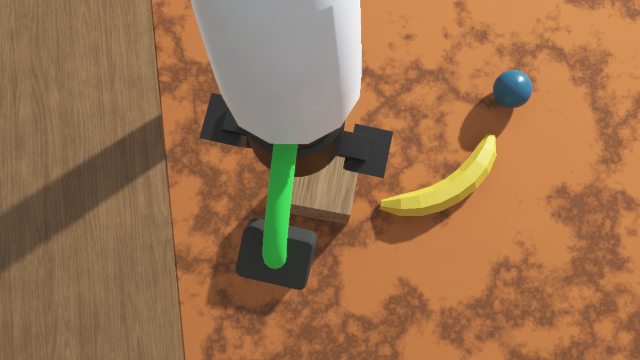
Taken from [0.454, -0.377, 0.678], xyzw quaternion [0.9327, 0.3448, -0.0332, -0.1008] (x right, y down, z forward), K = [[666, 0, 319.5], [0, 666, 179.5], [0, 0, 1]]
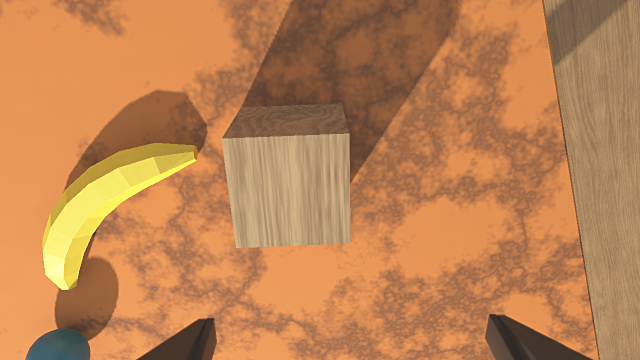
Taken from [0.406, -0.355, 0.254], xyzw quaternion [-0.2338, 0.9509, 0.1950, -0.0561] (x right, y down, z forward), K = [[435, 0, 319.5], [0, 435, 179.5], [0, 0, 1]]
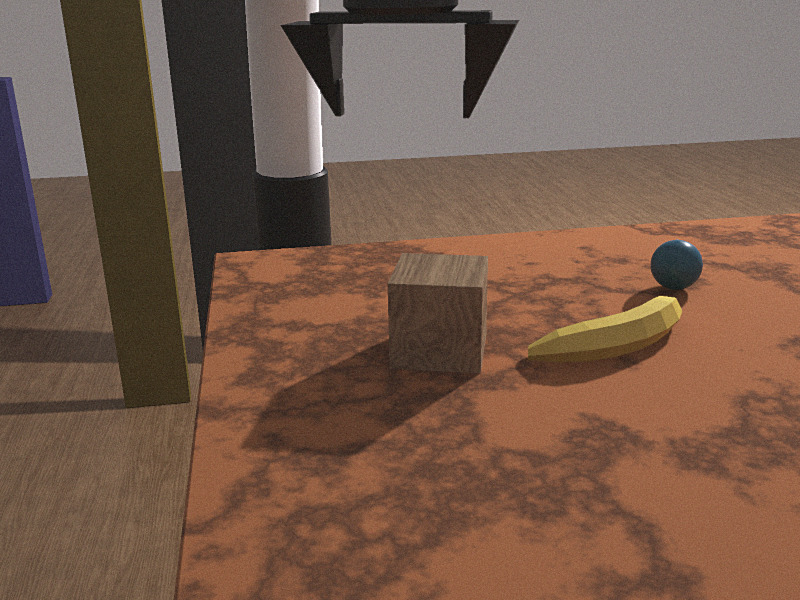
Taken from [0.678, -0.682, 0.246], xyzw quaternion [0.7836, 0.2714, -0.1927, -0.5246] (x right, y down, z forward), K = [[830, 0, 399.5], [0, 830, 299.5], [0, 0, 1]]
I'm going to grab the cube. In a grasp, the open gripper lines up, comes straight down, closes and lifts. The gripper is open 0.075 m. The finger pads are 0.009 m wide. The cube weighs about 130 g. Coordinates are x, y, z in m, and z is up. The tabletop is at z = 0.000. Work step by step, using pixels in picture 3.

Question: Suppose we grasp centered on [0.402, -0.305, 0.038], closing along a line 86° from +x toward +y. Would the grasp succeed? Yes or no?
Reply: Open fingertips: [400, 347] and [479, 309]
Their height above the table: 0.038 m
Way in: a finger hits the cube at [476, 277].
Answer: No
